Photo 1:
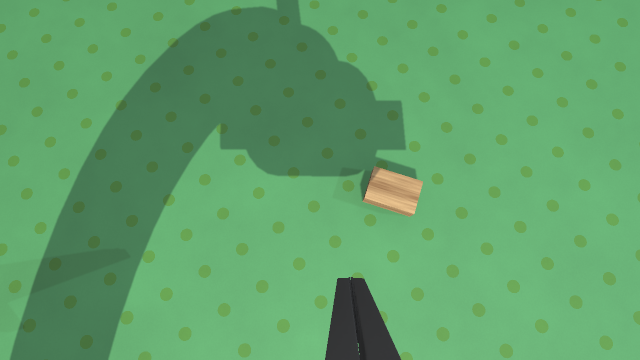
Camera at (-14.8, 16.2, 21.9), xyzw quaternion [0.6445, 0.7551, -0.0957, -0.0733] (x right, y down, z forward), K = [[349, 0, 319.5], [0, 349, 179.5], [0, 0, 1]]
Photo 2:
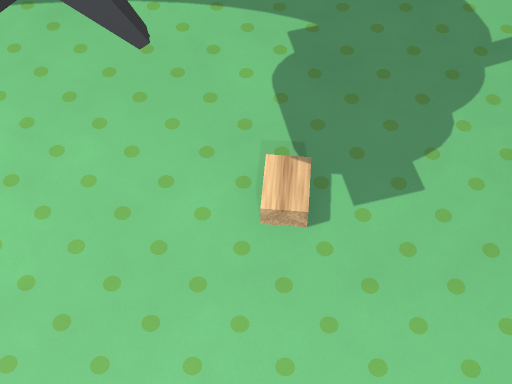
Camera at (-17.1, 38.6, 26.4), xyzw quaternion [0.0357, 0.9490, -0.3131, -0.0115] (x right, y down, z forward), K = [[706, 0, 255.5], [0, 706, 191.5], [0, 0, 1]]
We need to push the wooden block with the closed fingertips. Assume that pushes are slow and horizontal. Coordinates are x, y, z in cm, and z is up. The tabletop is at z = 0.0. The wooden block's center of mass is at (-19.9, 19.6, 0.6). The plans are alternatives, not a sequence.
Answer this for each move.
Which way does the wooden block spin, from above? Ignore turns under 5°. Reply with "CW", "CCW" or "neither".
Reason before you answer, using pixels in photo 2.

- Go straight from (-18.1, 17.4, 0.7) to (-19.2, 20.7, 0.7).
Center of mass: (286, 190)
Path: (243, 154) to (273, 210)
Looking along the push, its line passes 1.0 cm right of the center of mass.
Pushing on the right turns it counterclockwise.
Answer: CCW

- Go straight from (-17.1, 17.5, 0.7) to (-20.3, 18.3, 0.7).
Center of mass: (286, 190)
Path: (222, 156) to (292, 164)
Looking along the push, its line passes 1.4 cm left of the center of mass.
Pushing on the left turns it clockwise.
Answer: CW

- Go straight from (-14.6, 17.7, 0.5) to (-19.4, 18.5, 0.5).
Center of mass: (286, 190)
Path: (168, 166) to (274, 173)
Looking along the push, its line passes 1.0 cm left of the center of mass.
Pushing on the left turns it clockwise.
Answer: CW
